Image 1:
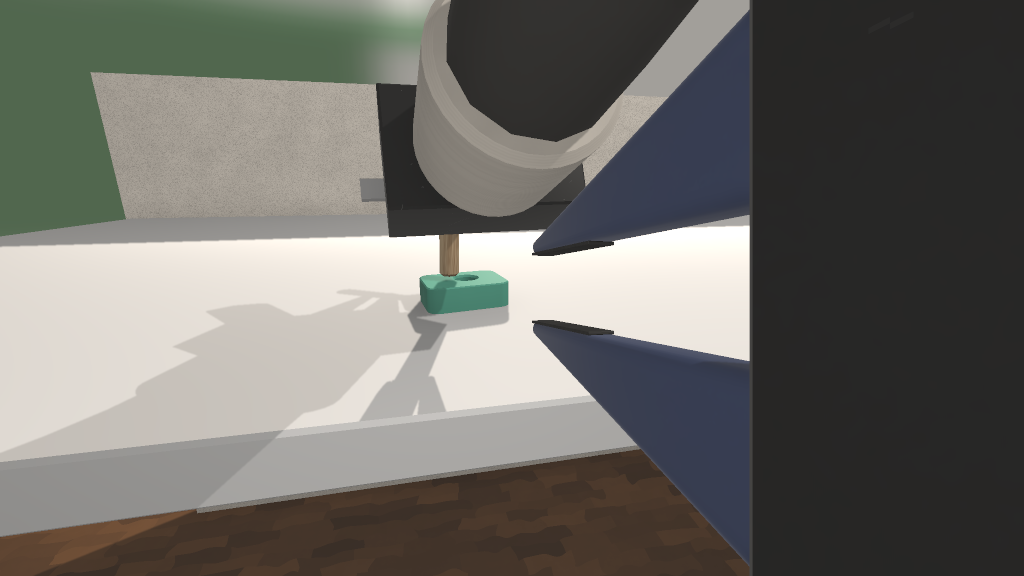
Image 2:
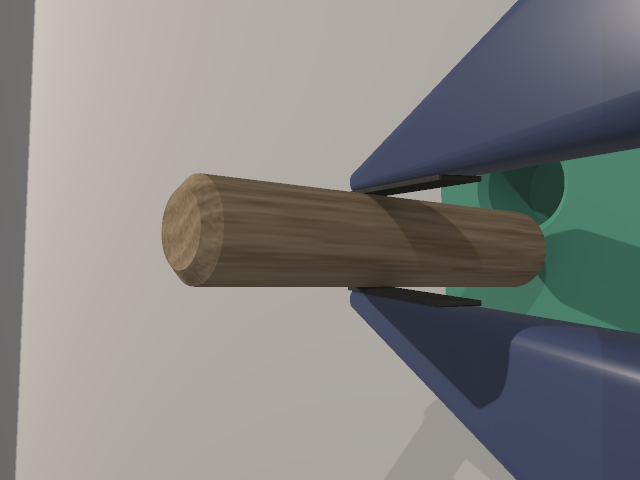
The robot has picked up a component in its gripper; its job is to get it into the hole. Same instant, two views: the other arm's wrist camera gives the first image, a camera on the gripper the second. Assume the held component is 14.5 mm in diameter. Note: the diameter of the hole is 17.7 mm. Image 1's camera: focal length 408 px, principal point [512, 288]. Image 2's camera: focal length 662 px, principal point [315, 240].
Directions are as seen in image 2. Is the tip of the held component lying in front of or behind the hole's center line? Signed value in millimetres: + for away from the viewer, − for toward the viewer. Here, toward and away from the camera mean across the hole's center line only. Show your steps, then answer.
Image 2: tip at [518, 249], hole at [519, 185]
Image 1: tip at [449, 275], hole at [465, 277]
Let g be the gap along the axis, d the offset away from image 2's camera, and s the offset downward in image 2
s ≈ 12.8 mm
In image 2 it looks -1.5 mm out along the axis: 0.56 g + 0.82 d - 0.07 s = -1.5
In image 1 it looks 2.2 mm out along the axis: 0.97 g + 0.23 d - 0.03 s = 2.2
Solving: g = 3.4 mm, d = -3.0 mm
Answer: -3.0
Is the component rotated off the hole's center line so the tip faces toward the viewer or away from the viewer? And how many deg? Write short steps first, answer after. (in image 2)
Tip at [518, 249]
50 mm back along its center line: [320, 237]
If it were straight, that would be at [320, 248]
The difference has a component of 1.0 px away from the viewer
At about 4.32 px/mm, that's 1.0 / 4.32 = 0.2 mm
Its rear end leans asin(0.2 / 50) = 0° that way
Answer: 0°
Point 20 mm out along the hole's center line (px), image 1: [464, 252]
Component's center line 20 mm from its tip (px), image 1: [449, 249]
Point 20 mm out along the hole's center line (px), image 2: [455, 177]
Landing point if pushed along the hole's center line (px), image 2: [528, 250]
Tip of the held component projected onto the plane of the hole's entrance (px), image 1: [449, 279]
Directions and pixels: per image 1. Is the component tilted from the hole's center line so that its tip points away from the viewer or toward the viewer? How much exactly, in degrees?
0°
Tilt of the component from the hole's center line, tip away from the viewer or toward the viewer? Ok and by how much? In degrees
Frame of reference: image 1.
0°
